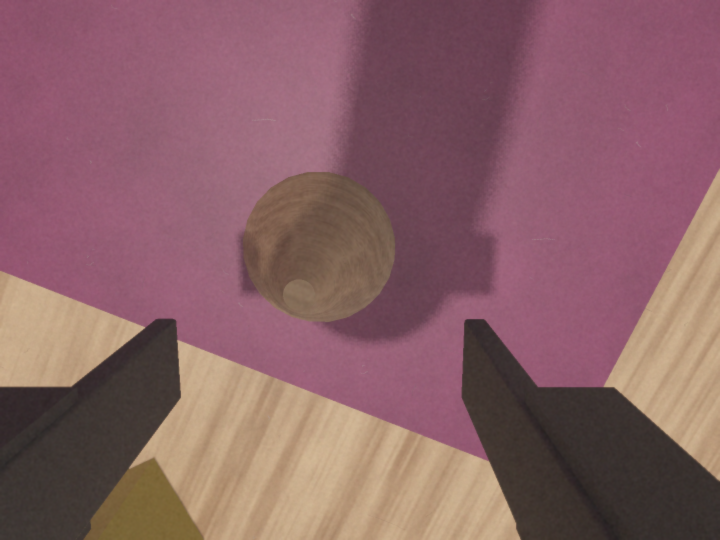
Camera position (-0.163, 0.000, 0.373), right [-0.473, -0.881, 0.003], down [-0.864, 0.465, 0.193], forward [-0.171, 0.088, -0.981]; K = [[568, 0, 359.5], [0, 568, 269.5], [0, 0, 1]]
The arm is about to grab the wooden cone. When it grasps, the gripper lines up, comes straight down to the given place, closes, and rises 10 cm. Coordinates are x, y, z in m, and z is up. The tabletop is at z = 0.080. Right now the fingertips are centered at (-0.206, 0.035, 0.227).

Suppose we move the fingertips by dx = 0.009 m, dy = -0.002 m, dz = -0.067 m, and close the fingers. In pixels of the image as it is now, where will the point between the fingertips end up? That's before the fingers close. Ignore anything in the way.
(324, 278)

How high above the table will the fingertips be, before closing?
0.080 m

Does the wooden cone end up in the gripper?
Yes.
